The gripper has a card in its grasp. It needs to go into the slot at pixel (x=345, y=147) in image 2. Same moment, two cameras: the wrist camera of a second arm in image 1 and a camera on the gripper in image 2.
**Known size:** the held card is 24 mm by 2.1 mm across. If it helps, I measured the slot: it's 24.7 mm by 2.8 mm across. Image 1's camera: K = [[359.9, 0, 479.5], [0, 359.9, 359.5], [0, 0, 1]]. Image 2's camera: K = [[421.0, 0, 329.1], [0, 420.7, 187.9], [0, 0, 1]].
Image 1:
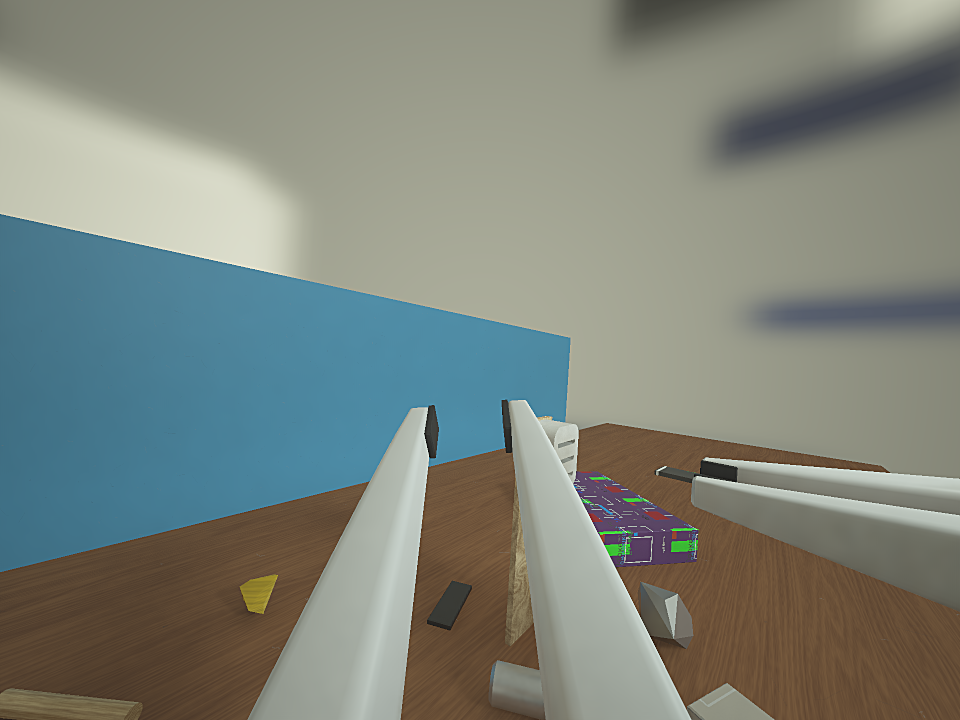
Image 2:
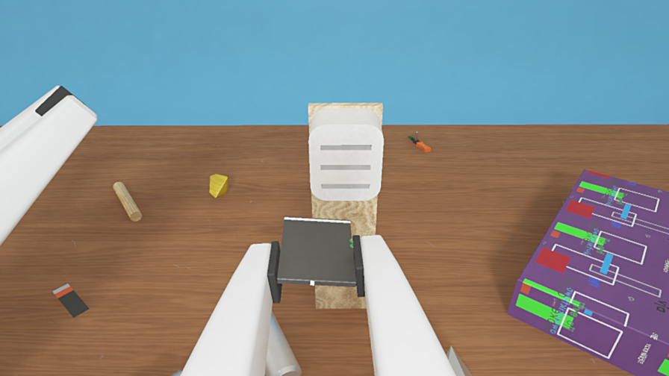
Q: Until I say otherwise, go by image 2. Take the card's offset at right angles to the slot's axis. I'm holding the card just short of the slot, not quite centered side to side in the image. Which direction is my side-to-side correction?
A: Rightward.
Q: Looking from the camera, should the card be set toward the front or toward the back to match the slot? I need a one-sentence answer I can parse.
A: It should be set toward the front.
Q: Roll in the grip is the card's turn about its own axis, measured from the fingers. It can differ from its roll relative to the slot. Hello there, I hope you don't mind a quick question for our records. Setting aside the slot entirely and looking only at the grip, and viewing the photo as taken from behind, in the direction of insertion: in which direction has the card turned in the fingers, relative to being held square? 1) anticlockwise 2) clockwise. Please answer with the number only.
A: 2
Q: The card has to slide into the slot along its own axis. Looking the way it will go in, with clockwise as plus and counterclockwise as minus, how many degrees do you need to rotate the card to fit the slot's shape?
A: -5°
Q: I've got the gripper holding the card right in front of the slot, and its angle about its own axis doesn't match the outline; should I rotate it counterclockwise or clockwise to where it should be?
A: Rotate it 5° counterclockwise.
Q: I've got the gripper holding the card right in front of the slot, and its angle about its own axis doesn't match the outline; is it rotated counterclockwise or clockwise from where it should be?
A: It's rotated 5° clockwise from where it should be.
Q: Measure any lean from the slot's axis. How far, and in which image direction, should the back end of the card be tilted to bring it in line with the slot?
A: 2° to the left
